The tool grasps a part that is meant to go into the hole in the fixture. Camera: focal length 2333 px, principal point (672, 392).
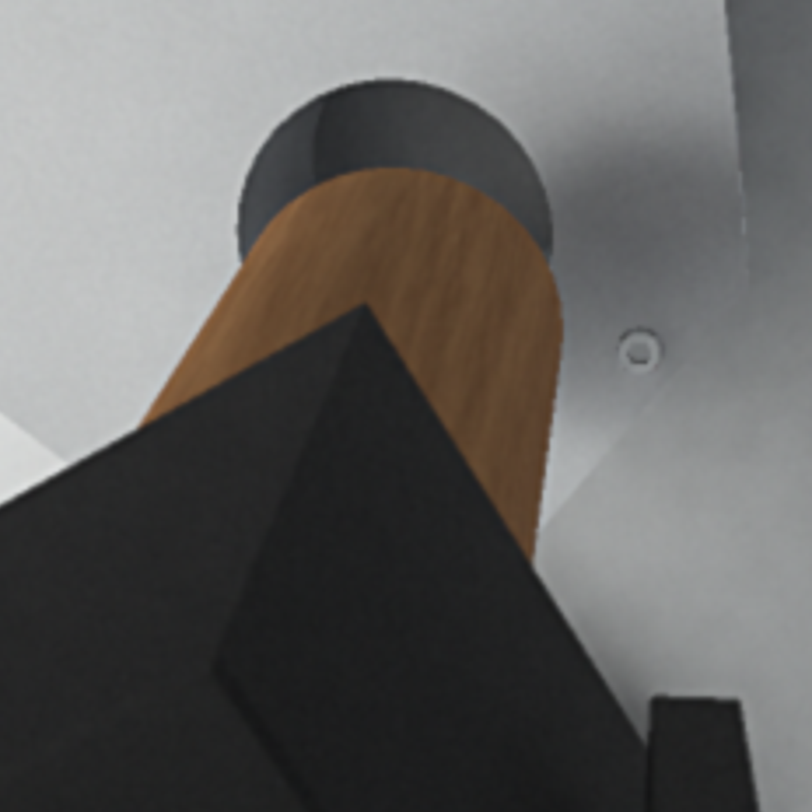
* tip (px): (399, 328)
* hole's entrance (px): (394, 237)
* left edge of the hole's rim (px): (237, 236)
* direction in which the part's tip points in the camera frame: [0.00, -0.32, 0.95]
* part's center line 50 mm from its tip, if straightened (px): (311, 486)
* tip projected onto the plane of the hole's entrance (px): (426, 279)

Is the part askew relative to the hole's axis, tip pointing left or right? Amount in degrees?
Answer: left, 1°

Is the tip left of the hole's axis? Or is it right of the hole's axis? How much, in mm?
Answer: right, 3.1 mm

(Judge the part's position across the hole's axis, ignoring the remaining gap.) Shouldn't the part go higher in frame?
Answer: Yes

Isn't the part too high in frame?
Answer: No

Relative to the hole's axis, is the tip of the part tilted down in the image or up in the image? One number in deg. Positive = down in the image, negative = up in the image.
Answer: -3

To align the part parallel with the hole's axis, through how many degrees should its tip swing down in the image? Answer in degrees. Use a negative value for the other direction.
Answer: 3
